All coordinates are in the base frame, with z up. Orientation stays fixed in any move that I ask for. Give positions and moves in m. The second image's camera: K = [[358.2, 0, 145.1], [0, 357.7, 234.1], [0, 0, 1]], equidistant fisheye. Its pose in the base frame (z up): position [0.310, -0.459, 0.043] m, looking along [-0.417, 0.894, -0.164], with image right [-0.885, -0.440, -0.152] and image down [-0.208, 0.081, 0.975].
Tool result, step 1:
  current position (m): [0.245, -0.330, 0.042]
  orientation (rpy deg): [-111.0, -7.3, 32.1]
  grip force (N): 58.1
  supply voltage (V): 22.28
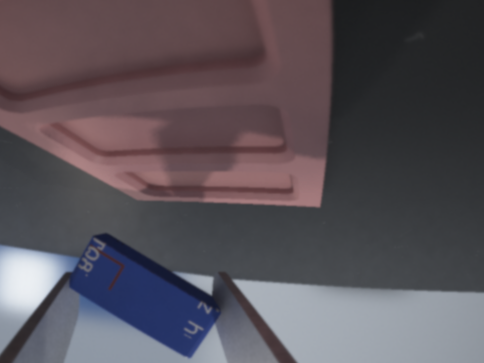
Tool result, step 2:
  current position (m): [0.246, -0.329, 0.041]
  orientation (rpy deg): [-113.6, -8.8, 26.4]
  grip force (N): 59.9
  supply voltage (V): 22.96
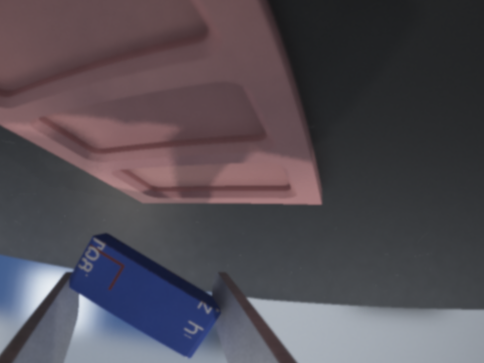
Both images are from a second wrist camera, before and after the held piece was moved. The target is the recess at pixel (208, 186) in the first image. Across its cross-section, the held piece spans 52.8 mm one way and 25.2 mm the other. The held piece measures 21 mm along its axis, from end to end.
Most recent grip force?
59.9 N

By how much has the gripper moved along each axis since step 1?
[0.001, 0.001, -0.001]
